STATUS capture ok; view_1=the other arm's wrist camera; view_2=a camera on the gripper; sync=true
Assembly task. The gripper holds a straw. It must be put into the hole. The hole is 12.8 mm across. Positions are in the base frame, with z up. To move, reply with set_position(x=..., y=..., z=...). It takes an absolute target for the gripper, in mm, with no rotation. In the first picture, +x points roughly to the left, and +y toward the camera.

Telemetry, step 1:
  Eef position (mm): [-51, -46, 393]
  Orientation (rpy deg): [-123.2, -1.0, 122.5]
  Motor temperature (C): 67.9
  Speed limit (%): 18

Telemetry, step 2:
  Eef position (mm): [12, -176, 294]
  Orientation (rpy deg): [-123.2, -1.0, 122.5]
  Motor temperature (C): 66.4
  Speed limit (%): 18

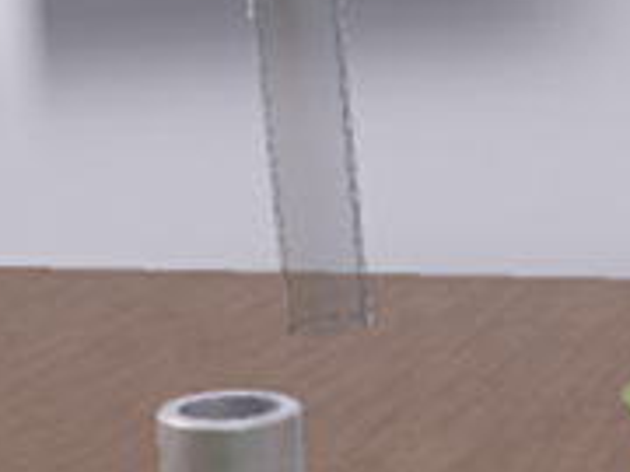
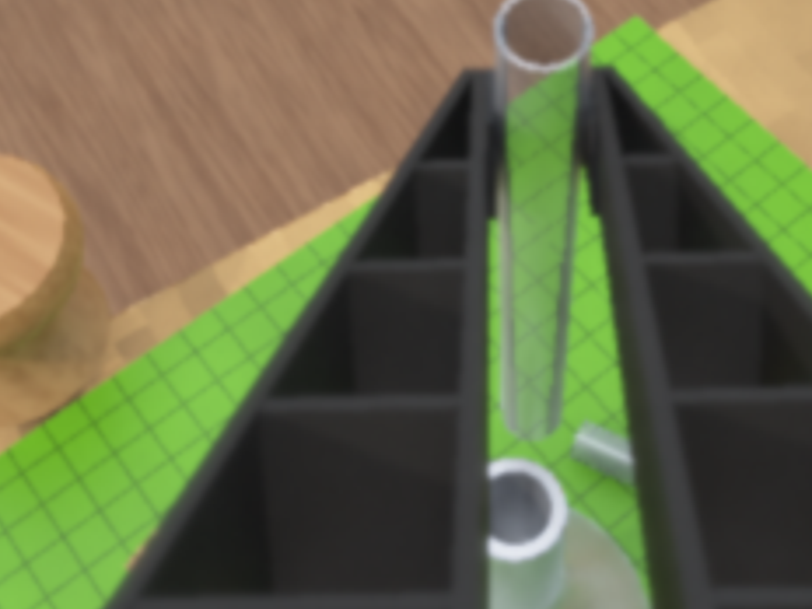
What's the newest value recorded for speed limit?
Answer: 18%
